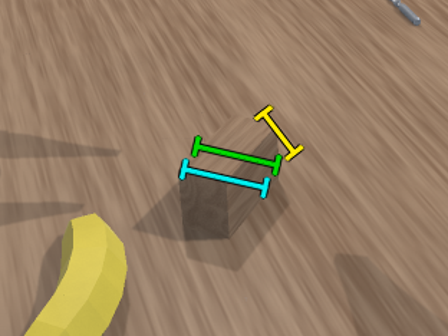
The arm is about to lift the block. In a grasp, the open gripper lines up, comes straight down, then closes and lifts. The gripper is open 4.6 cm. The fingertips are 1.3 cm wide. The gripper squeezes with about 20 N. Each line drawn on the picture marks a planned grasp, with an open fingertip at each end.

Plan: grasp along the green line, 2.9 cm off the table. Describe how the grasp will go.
It's held firmly, and lifts cleanly.
